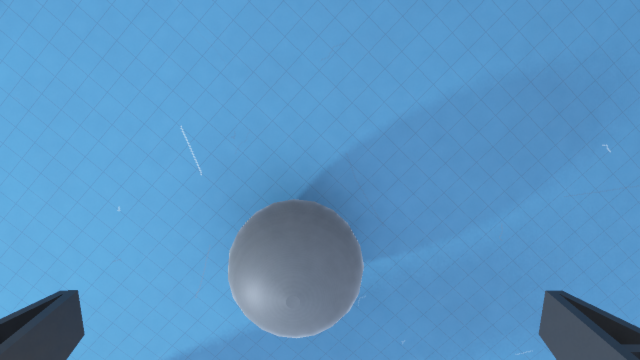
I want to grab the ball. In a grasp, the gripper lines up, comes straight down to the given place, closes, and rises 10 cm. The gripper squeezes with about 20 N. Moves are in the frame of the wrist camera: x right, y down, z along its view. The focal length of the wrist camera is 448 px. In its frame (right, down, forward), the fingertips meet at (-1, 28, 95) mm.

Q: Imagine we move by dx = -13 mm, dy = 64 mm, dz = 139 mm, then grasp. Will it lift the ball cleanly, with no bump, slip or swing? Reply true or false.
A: false

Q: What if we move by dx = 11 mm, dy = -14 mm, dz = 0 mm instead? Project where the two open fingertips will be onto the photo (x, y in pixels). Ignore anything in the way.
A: (133, 246) and (593, 246)

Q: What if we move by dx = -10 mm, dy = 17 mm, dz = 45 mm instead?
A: (125, 325) and (438, 325)

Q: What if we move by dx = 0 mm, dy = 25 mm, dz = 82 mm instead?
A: (192, 314) and (439, 314)
